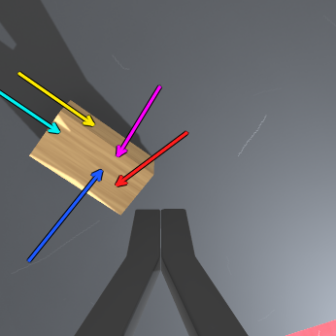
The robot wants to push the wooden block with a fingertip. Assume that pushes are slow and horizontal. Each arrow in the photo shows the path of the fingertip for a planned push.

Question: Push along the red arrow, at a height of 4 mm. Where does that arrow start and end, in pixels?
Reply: From (186, 132) to (117, 184)

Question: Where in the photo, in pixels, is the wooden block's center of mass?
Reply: (95, 157)

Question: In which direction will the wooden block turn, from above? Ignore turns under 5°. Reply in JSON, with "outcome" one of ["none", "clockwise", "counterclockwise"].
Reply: {"outcome": "clockwise"}
